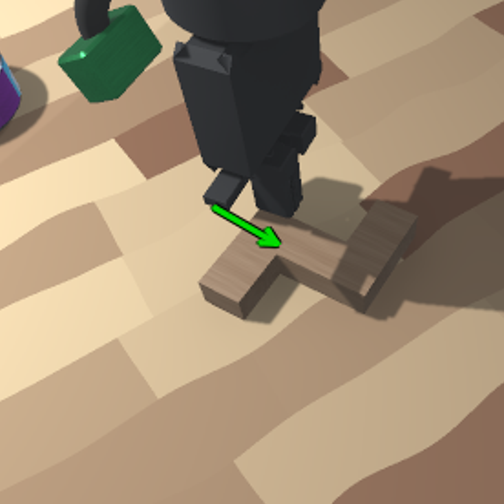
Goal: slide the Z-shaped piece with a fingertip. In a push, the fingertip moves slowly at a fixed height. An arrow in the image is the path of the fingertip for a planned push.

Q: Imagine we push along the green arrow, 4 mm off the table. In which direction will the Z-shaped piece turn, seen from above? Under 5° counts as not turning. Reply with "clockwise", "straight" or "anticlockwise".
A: straight
